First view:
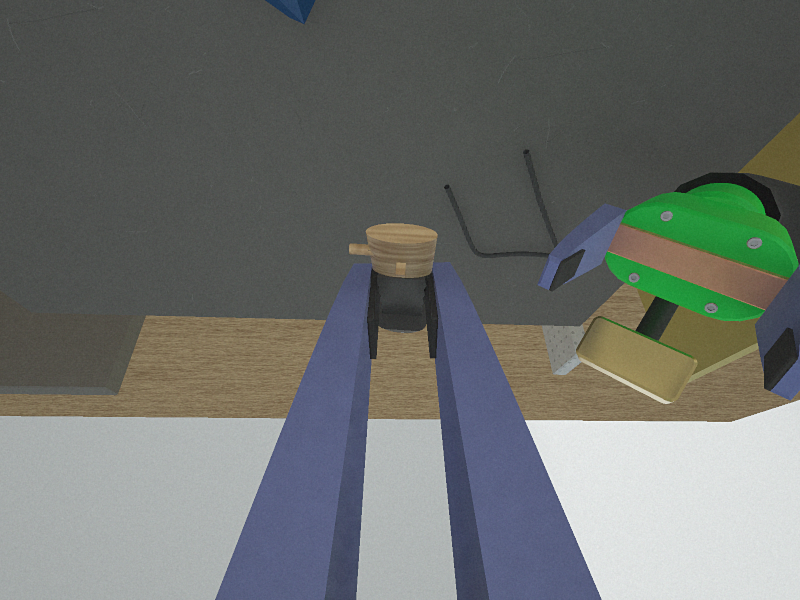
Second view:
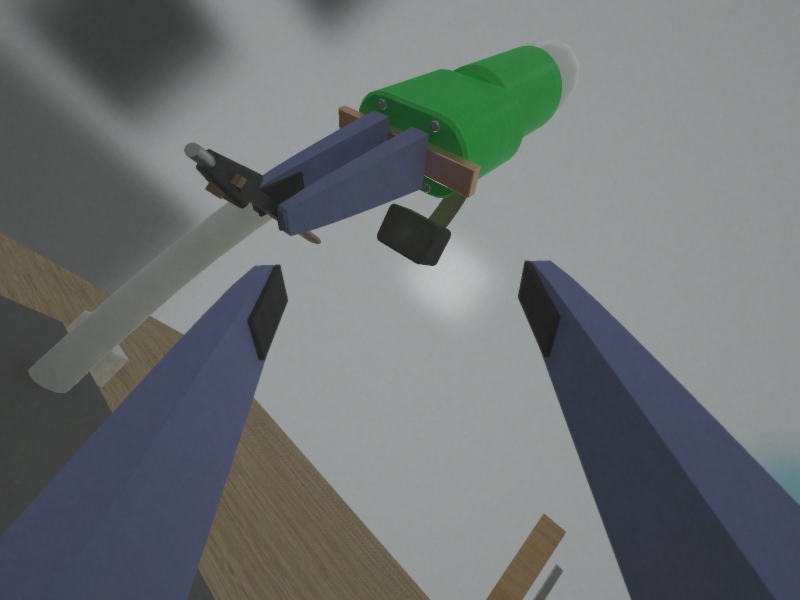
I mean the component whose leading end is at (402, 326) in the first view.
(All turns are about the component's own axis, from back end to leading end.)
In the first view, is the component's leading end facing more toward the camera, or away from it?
Away

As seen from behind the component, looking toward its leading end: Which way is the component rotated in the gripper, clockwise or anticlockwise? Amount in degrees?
Clockwise, 5 deg

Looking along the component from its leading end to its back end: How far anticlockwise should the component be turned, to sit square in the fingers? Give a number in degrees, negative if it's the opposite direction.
-5

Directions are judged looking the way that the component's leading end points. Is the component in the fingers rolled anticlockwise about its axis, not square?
No

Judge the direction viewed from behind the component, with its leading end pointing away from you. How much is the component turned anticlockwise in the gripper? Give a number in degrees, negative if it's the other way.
-5
